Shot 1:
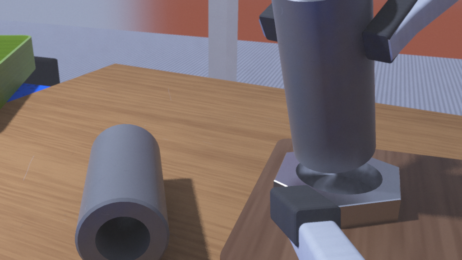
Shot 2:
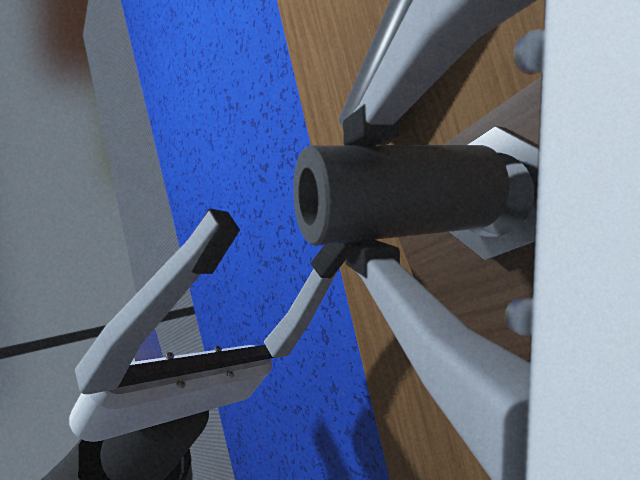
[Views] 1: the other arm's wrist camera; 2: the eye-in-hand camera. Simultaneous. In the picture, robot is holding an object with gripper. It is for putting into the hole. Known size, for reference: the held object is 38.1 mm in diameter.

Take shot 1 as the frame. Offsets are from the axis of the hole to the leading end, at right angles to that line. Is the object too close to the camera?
No.
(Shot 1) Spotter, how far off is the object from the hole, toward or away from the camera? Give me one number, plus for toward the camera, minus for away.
-1.6 mm
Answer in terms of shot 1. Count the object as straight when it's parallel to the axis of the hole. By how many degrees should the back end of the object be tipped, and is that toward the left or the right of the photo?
8°, toward the right.
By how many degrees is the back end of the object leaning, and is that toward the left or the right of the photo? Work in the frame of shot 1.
8°, toward the left.
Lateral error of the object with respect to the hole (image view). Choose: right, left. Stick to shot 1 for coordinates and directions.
Left
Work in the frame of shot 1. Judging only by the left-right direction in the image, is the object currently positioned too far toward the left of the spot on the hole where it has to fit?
Yes
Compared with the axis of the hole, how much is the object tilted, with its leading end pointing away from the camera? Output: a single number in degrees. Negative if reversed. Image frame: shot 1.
+17
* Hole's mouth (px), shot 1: [338, 173]
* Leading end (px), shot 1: [333, 145]
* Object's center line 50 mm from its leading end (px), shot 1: [326, 52]
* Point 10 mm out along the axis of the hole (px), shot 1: [340, 154]
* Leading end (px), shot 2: [475, 187]
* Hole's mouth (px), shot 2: [489, 195]
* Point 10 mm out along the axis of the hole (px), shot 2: [479, 195]
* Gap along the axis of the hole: 13.3 mm
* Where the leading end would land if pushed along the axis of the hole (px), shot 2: [488, 187]
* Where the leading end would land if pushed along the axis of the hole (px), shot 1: [331, 171]
